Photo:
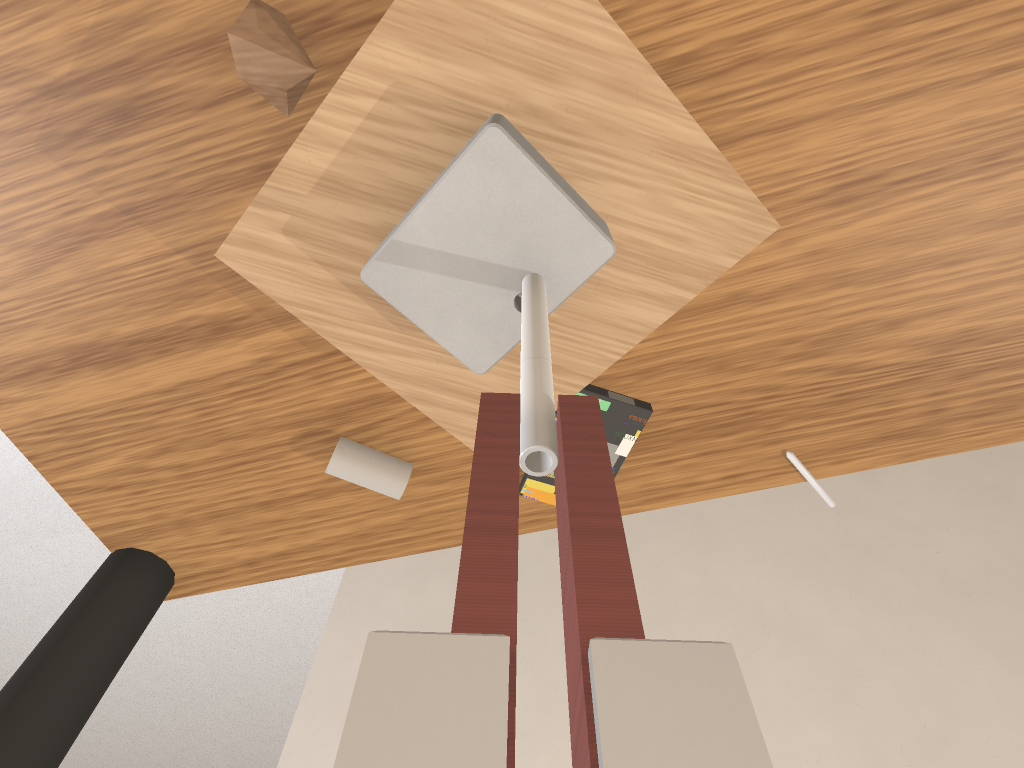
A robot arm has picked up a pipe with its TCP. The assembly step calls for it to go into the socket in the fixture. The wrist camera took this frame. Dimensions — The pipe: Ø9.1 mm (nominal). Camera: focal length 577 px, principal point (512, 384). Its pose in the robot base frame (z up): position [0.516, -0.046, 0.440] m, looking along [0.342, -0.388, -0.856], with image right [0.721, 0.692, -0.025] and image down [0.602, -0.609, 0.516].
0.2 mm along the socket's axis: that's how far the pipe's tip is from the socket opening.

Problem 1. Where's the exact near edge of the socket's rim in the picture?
(525, 291)

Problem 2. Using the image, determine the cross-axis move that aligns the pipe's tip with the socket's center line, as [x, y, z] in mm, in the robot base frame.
[3.2, -7.7, 0.0]

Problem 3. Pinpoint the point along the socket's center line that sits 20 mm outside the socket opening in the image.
(525, 324)

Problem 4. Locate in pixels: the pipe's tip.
(533, 284)

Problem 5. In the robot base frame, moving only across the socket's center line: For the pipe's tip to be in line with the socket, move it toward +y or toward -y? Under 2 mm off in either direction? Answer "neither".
-y

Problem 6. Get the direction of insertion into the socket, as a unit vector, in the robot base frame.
[0.00, 0.00, -1.00]

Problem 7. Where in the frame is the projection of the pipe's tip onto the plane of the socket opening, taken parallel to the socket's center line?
(533, 284)

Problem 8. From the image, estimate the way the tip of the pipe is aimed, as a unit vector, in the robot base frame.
[-0.01, 0.00, -1.00]

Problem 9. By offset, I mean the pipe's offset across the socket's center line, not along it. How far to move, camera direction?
7.7 mm away from the camera.

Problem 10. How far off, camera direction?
7.7 mm too close to the camera.

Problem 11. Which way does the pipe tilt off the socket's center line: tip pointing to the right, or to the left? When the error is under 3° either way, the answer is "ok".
ok

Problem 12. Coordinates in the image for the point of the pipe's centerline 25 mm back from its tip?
(534, 311)

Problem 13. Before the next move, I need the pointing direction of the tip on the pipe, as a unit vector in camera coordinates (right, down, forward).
[0.02, -0.52, 0.85]

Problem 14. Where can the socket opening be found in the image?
(525, 302)

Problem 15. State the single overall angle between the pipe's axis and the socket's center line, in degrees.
0.5
